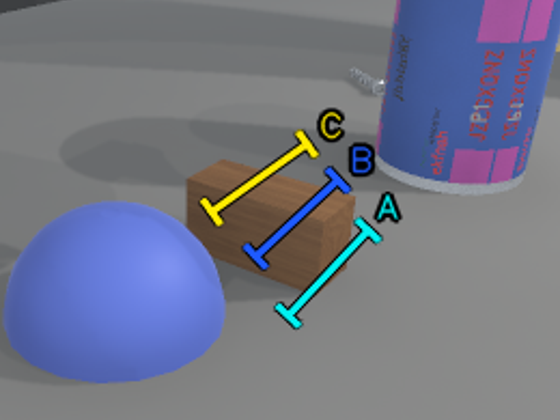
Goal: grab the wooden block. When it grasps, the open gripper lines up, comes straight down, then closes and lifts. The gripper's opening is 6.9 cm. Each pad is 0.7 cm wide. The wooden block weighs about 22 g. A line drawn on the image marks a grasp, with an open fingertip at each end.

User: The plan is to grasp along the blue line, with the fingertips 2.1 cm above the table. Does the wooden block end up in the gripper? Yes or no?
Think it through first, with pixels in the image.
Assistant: Open fingertips: [255, 256] and [337, 180]
Way in: clear.
The fingers overlap it by 0.8 cm from their tips.
Width at the pads: 2.3 cm
Once gripped, the pads press on it head-on.
Weight: about 22 g
Center of mass: [266, 223], 1.2 cm horizontally from the middle of where it's gripped
The pads can hold that.
Answer: Yes
